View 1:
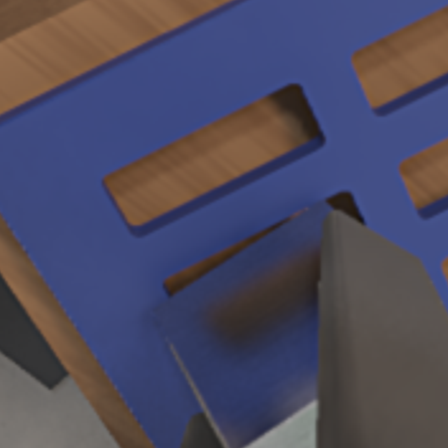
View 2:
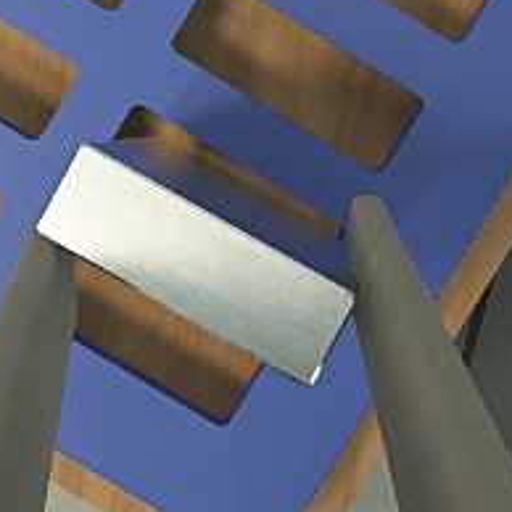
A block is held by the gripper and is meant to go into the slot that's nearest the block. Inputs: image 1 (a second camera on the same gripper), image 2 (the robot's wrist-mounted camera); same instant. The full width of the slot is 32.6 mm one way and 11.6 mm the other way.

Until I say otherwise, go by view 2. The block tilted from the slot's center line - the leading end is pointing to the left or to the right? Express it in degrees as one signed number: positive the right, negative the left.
7.3

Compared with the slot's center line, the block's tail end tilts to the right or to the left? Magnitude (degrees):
Left, 7.3°

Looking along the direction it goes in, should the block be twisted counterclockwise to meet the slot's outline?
No.

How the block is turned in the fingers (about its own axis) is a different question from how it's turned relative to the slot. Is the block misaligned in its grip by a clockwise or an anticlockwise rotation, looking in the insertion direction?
Clockwise

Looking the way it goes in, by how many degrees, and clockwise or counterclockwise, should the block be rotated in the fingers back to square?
It should be rotated 30.6° counterclockwise back to square.

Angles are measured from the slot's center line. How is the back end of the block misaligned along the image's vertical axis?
Tilted up

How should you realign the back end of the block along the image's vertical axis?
Tilt it down

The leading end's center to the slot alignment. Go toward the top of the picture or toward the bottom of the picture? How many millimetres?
Up, 2.6 mm

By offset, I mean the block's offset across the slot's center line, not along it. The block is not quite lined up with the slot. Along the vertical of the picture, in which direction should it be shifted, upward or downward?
Upward
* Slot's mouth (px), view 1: (269, 263)
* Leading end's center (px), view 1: (252, 277)
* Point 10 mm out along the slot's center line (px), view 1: (282, 294)
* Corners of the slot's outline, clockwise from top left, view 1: (159, 281), (348, 187), (376, 245), (192, 337)
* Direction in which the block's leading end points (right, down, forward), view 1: [-0.34, -0.33, 0.88]
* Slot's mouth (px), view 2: (219, 202)
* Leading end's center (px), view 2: (236, 227)
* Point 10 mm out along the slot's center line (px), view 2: (220, 215)
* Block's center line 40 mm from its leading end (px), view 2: (194, 262)
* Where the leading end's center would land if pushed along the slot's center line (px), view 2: (235, 222)
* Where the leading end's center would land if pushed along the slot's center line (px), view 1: (248, 267)
